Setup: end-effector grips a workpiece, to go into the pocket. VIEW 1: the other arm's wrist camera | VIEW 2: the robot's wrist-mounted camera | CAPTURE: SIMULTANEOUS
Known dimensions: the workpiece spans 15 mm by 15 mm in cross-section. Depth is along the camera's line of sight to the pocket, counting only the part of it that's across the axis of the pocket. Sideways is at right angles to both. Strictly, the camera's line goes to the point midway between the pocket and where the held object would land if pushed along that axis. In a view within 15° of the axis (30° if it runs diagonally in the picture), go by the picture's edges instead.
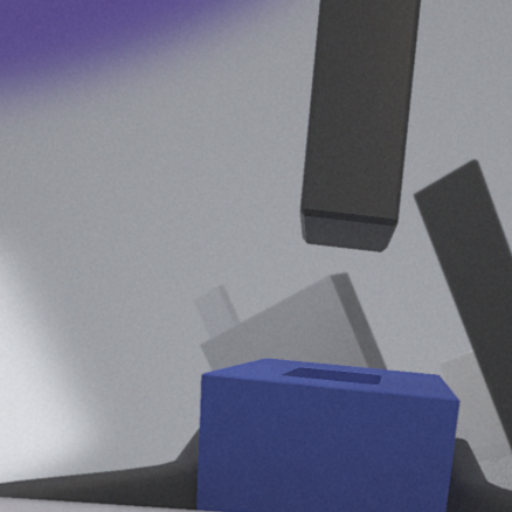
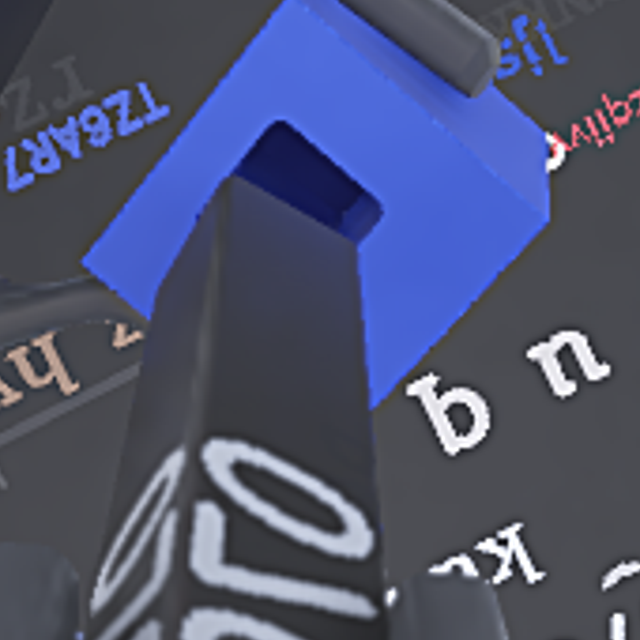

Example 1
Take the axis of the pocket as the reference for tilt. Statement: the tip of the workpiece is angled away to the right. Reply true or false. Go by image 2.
false
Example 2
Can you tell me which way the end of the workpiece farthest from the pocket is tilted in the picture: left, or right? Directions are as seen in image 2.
Right
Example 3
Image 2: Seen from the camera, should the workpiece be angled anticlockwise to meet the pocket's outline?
No
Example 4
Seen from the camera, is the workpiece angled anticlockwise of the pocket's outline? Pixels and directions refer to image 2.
Yes
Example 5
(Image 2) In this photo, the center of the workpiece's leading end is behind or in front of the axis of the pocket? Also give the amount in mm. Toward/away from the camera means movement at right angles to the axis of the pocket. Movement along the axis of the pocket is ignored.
0 mm
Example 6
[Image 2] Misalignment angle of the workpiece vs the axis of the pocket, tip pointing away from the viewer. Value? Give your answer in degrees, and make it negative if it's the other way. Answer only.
-1
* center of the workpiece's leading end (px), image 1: (346, 235)
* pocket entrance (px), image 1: (335, 375)
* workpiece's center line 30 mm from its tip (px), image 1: (365, 48)
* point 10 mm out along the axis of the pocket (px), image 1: (340, 316)
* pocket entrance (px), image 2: (287, 217)
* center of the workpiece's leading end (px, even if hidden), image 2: (256, 271)
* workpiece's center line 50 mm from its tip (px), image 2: (238, 528)
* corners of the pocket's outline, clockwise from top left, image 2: (278, 113), (389, 209), (297, 316), (188, 224)
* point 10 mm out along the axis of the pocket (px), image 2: (274, 239)
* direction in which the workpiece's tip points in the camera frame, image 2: [0.04, -0.52, 0.86]
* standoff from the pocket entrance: 23 mm
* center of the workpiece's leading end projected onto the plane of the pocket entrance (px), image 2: (288, 216)
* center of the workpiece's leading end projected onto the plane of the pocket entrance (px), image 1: (334, 375)
